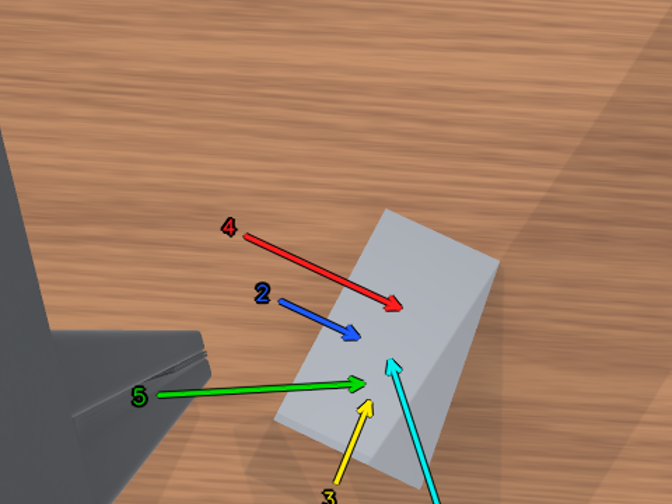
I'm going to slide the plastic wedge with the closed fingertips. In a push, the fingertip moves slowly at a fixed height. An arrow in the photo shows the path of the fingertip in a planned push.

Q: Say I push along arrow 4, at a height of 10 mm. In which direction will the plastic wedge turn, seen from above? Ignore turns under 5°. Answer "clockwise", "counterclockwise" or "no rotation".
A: clockwise
